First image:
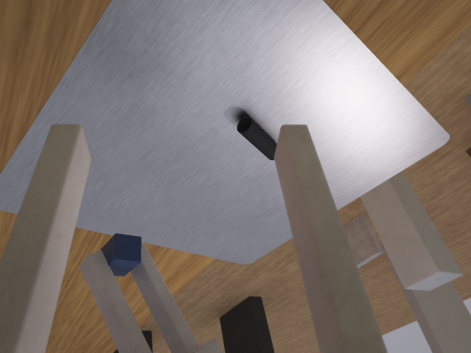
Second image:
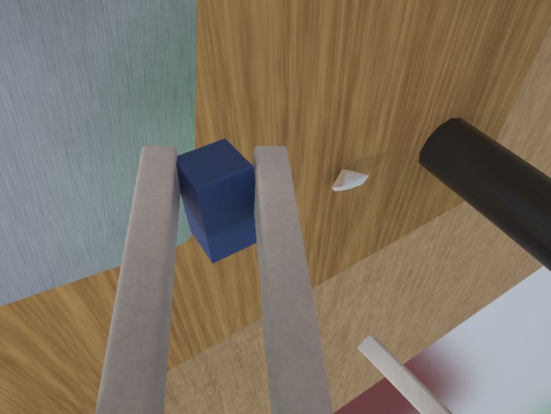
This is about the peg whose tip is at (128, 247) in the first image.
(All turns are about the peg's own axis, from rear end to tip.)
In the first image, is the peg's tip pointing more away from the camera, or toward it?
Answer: toward
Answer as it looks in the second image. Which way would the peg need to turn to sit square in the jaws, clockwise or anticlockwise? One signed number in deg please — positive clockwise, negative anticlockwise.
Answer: 26
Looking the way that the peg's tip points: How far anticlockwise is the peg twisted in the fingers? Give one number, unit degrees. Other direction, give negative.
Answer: 26
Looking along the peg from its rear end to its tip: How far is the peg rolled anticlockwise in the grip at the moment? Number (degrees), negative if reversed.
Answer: 26
